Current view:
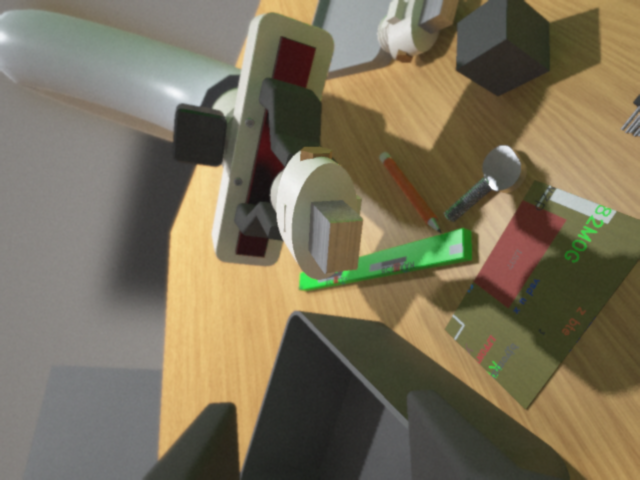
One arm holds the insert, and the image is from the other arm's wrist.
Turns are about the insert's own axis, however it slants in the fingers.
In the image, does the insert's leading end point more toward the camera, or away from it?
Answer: Toward

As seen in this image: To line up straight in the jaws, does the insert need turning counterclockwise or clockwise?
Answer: Clockwise

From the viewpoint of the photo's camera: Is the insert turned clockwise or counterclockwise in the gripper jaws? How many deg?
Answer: Counterclockwise, 12°

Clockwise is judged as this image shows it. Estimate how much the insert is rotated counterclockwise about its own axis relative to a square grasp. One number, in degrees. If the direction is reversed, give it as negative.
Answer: 12
